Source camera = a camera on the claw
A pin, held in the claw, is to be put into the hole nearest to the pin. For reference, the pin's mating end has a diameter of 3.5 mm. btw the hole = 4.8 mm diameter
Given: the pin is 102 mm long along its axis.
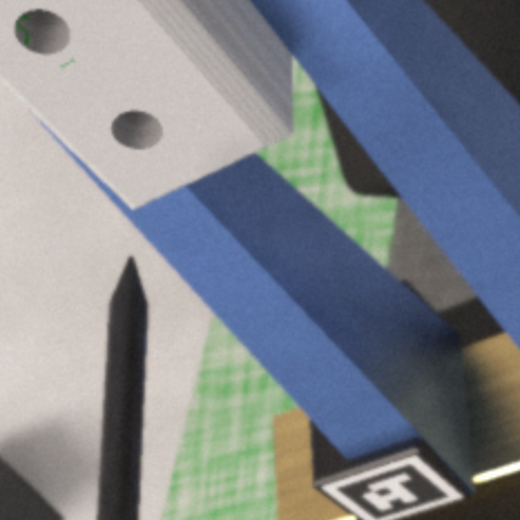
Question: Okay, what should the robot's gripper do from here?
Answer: It's lined up and straight, so push it straight in.

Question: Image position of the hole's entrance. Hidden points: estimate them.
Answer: (137, 130)

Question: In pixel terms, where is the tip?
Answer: (131, 257)

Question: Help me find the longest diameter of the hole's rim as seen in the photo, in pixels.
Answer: 52 px

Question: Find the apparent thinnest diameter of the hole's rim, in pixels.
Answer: 38 px

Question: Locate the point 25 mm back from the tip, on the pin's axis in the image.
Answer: (118, 502)

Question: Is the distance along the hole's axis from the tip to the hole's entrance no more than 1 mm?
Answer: no

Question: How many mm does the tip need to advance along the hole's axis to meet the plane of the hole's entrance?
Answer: 15 mm

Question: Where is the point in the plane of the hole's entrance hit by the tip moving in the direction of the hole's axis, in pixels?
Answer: (136, 130)

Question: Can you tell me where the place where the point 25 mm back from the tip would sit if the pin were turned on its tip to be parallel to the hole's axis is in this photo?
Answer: (120, 502)
